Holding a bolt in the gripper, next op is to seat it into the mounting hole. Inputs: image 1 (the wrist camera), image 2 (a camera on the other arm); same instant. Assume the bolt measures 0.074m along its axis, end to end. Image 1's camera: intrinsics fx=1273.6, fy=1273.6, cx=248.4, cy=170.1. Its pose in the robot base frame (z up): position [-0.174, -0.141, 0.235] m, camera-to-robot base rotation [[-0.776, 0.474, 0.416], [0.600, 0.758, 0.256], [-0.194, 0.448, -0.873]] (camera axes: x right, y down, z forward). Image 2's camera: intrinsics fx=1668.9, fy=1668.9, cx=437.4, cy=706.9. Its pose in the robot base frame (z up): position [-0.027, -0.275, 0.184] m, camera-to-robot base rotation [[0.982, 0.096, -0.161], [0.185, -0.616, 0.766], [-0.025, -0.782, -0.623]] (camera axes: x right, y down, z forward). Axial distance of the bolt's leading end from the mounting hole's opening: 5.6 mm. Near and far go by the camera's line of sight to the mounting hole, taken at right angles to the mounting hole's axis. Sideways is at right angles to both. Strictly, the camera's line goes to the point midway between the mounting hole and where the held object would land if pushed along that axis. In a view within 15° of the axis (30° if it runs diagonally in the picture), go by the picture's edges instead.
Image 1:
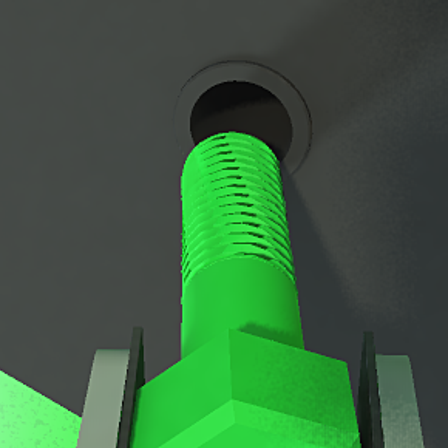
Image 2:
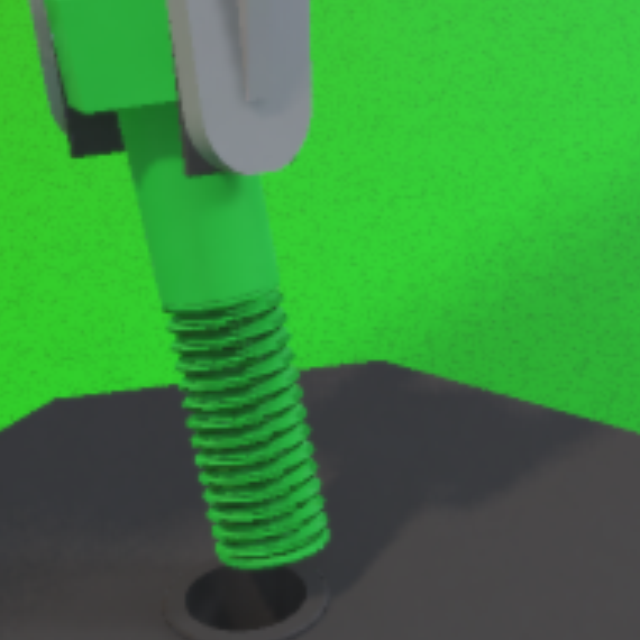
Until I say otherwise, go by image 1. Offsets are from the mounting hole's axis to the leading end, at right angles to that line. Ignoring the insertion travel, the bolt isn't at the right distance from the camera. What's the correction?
Bring it closer to the camera.
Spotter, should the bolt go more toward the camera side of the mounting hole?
Yes
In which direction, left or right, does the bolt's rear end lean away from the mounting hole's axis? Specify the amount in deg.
right, 13 degrees
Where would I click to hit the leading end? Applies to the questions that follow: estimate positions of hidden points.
(231, 173)
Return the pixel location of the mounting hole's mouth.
(240, 129)
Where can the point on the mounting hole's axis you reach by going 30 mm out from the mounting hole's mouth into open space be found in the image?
(198, 219)
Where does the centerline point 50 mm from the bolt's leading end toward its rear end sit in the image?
(244, 372)
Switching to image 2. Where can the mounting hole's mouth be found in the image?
(245, 595)
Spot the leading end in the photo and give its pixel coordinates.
(274, 547)
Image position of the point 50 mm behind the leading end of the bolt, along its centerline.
(195, 173)
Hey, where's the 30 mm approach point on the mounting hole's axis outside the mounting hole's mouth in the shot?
(222, 399)
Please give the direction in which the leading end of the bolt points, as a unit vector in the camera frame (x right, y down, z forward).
[0.15, 0.88, 0.44]
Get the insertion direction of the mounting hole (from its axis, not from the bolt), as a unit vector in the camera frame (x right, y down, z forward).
[0.03, 0.78, 0.62]
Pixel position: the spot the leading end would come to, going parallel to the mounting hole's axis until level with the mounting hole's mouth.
(278, 581)
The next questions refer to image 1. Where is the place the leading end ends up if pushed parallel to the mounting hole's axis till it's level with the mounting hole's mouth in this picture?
(238, 158)
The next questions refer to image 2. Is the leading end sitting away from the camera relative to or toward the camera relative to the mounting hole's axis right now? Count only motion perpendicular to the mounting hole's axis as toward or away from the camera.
away
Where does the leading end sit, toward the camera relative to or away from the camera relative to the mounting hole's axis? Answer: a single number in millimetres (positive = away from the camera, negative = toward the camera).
2.6
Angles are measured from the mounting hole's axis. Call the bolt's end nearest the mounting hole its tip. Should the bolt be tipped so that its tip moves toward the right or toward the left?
Its tip should move toward the left.
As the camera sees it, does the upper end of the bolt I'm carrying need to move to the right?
Yes
